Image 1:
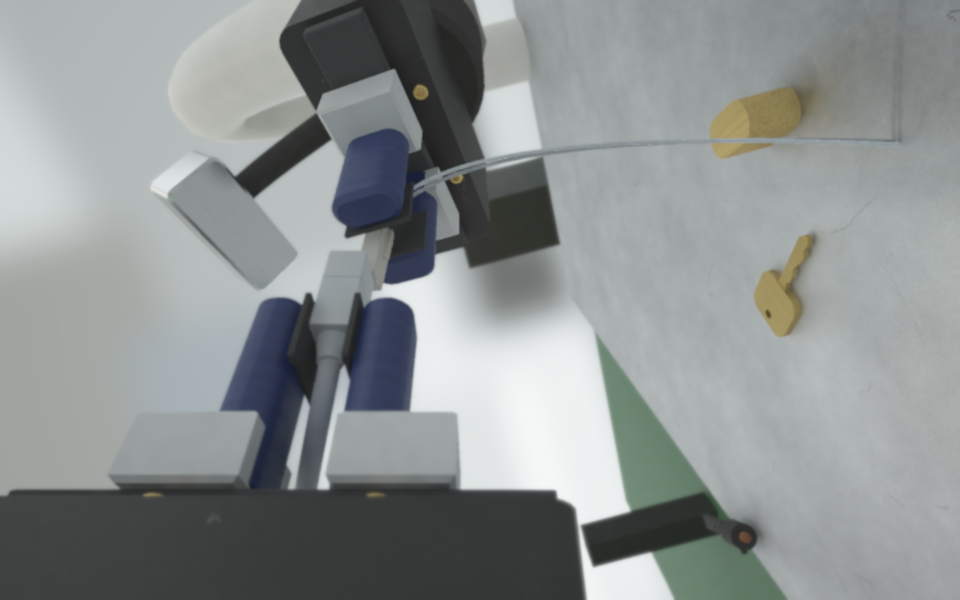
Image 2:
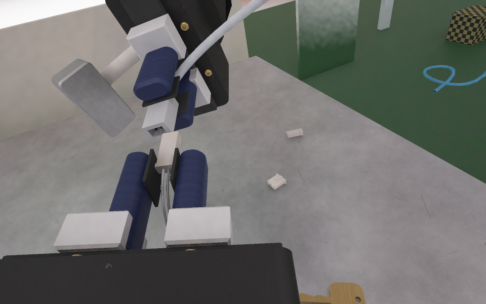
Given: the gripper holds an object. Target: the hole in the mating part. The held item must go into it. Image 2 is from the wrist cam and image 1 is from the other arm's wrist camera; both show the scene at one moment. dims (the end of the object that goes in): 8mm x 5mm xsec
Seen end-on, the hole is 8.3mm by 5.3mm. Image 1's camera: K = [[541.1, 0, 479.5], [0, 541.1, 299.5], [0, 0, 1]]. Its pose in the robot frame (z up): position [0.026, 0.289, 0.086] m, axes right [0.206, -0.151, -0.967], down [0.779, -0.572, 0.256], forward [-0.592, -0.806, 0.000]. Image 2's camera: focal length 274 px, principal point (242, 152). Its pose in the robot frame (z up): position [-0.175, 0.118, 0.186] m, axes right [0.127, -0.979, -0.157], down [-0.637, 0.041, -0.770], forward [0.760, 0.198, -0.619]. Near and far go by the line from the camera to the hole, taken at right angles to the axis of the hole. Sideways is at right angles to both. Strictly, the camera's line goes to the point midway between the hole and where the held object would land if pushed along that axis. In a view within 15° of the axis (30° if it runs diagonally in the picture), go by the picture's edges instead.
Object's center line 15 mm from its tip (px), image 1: (377, 244)
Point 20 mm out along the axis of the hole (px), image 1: (363, 220)
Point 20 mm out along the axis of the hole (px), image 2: (150, 163)
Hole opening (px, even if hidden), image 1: (352, 268)
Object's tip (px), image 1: (368, 282)
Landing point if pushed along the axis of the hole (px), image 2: (172, 132)
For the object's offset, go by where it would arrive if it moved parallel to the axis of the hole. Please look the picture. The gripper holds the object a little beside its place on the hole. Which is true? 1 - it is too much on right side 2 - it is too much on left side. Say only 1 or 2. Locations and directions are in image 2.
1
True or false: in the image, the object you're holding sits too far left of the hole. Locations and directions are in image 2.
False
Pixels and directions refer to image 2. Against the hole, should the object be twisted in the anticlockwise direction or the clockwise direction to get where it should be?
anticlockwise
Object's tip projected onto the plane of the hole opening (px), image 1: (367, 287)
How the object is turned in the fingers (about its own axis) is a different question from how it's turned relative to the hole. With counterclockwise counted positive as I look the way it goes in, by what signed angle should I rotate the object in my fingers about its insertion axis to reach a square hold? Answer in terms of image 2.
-10°
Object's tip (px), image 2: (172, 135)
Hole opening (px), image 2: (157, 131)
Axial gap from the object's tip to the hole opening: 2 mm
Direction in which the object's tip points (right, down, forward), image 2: [-0.03, -0.78, 0.62]
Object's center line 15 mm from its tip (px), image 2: (168, 159)
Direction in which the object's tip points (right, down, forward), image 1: [-0.03, 0.74, -0.67]
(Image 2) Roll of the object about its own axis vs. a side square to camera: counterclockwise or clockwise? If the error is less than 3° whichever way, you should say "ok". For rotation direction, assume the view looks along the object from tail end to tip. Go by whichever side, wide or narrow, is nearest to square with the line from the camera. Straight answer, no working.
Counterclockwise
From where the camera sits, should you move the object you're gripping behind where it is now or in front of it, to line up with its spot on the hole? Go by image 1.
In front
